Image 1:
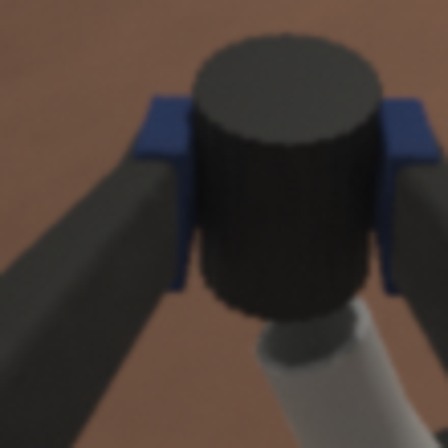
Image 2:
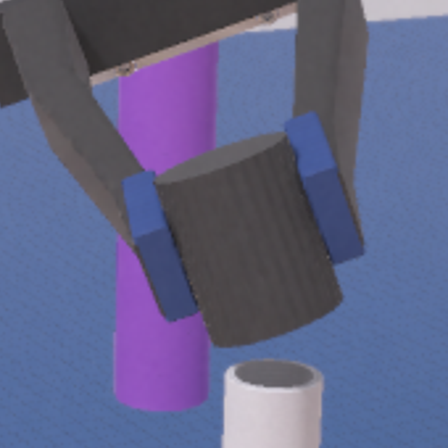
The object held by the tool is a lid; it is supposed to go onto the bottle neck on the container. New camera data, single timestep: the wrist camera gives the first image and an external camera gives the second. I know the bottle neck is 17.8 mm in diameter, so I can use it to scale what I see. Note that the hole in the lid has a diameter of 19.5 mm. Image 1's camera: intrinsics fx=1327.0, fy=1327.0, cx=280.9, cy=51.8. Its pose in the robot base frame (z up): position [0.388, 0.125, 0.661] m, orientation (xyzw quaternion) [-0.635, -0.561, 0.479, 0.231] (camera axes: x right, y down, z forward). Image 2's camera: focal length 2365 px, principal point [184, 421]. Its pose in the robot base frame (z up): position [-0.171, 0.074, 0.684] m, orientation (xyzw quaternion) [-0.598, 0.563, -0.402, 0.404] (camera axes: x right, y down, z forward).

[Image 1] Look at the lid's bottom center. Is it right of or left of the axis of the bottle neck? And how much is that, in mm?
0.7 mm right
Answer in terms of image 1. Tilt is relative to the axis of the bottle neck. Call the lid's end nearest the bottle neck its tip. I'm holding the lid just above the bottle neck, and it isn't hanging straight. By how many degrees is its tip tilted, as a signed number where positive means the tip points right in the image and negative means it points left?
-18°
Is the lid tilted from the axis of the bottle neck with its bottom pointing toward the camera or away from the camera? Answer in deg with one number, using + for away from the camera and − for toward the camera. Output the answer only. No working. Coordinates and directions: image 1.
12
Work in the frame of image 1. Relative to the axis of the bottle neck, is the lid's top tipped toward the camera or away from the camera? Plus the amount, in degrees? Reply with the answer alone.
12 degrees toward
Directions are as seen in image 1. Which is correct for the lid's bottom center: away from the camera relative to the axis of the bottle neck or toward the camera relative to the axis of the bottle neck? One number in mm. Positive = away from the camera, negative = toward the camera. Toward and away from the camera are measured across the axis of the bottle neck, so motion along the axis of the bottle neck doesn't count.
2.6
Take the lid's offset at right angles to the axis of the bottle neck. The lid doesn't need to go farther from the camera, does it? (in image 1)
No, it doesn't.
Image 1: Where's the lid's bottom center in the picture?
[284, 260]
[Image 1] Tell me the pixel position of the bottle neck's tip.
[310, 330]
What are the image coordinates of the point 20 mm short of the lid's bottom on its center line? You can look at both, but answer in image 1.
[286, 152]
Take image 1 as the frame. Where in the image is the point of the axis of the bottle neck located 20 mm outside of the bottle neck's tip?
[262, 225]
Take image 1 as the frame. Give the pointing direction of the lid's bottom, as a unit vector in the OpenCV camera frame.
[-0.01, 0.83, 0.56]
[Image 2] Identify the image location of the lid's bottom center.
[277, 320]
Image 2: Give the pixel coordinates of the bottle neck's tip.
[274, 374]
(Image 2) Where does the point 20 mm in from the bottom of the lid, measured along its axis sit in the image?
[240, 217]
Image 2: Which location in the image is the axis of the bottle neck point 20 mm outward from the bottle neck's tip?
[278, 269]
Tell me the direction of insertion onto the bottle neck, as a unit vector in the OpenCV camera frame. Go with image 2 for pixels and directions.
[-0.03, 0.94, 0.35]
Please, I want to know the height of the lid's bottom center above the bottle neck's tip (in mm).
11.2
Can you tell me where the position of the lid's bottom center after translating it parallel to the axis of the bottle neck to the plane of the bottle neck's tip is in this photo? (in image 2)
[275, 379]
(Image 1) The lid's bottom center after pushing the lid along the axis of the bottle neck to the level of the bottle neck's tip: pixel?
[310, 318]
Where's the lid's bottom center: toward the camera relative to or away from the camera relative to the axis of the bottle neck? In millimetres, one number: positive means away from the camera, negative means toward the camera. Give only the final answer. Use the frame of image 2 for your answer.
-2.7
